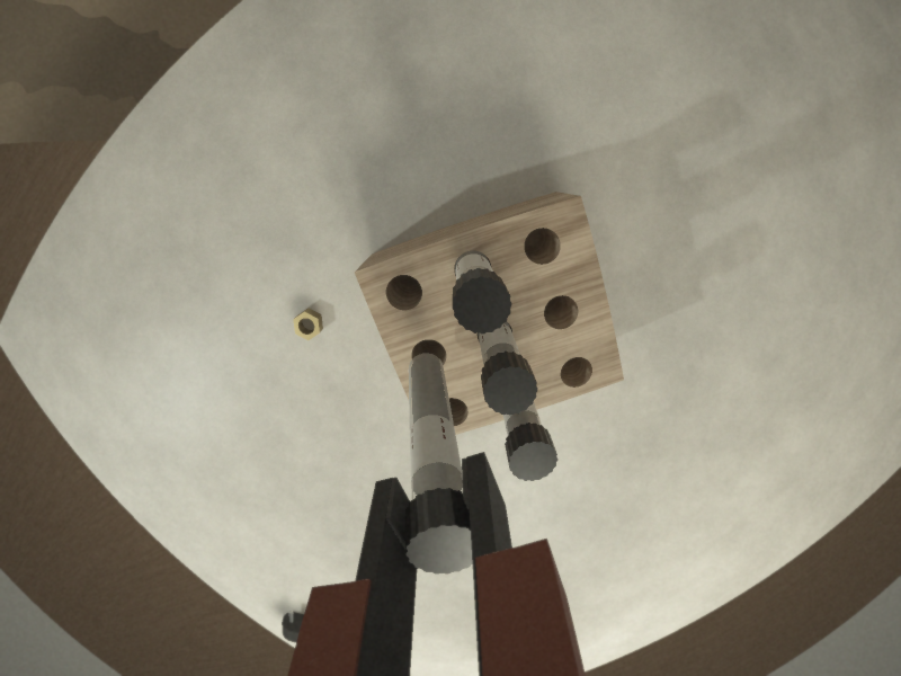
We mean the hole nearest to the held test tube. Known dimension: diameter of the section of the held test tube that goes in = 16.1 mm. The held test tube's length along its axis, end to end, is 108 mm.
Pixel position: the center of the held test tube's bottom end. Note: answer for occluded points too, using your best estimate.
(425,368)
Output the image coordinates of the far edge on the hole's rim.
(427,371)
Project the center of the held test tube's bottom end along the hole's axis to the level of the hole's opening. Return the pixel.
(427,354)
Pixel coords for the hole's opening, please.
(428,355)
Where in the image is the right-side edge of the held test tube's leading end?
(441,369)
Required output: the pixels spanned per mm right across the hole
2.0
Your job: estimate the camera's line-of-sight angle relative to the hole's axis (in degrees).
23.2
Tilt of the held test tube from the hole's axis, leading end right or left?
left
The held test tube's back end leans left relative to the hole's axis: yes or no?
no
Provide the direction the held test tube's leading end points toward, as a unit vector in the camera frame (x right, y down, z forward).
[-0.10, -0.37, 0.92]
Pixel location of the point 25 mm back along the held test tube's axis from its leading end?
(428,394)
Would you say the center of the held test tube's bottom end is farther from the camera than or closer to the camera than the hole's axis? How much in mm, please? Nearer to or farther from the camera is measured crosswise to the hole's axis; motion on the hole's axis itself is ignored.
0.4 mm closer
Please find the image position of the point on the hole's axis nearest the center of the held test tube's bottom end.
(427,369)
